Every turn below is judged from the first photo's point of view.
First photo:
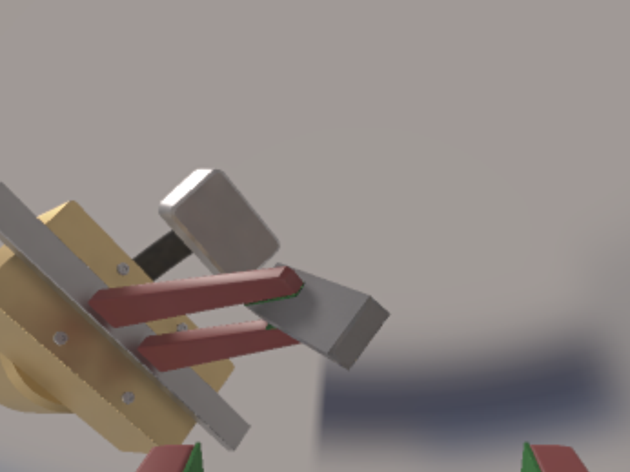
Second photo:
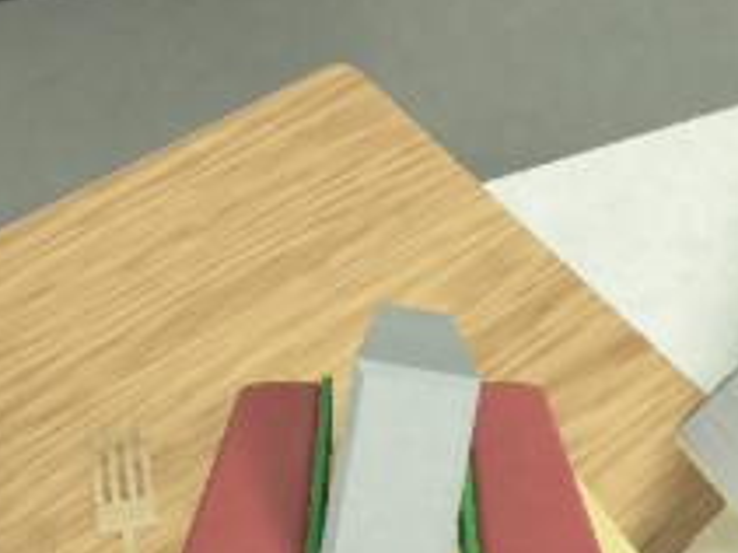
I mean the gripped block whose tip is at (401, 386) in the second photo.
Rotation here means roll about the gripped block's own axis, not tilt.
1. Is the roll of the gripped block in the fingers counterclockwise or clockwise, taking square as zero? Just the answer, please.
counterclockwise

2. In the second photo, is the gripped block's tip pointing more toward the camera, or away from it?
away

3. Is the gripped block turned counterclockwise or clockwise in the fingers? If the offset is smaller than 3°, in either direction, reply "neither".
counterclockwise
